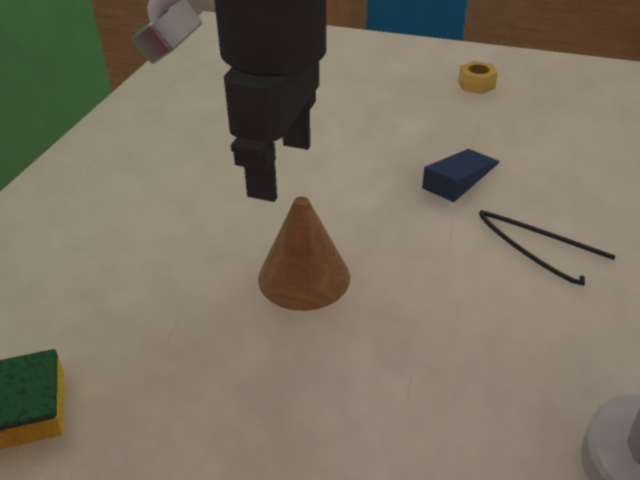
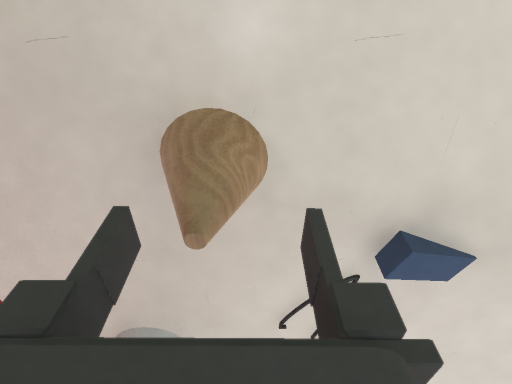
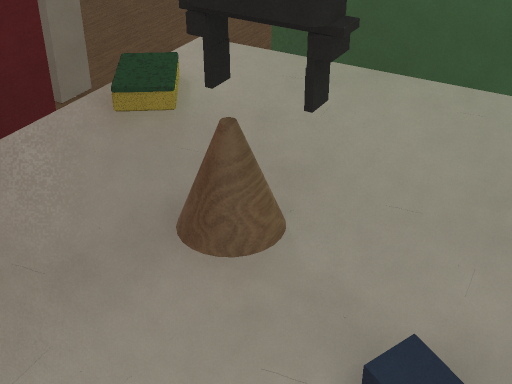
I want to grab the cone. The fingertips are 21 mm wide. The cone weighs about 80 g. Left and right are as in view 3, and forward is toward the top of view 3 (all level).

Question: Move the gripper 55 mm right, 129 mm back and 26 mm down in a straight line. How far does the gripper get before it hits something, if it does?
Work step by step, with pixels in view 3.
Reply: Path of the gripper's tip: (265, 93) to (381, 248)
Height above the table: 91 mm to 65 mm
Nothing is in the way.
Answer: All the way
